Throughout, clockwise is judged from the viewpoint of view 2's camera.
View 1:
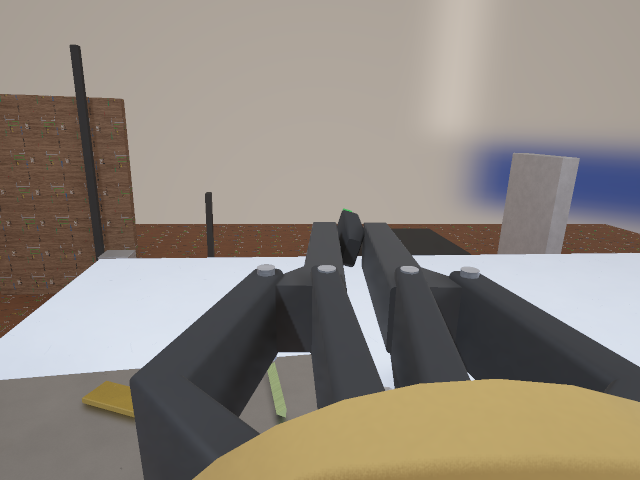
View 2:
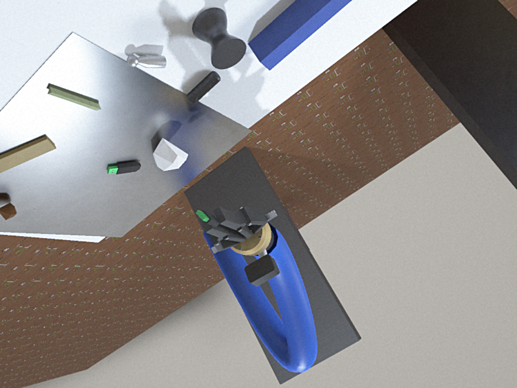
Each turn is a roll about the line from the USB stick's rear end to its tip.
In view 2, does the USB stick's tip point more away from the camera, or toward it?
Toward
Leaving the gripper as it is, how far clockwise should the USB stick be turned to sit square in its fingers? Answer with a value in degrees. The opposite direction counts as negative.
16
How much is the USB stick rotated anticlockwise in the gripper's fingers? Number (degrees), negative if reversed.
16
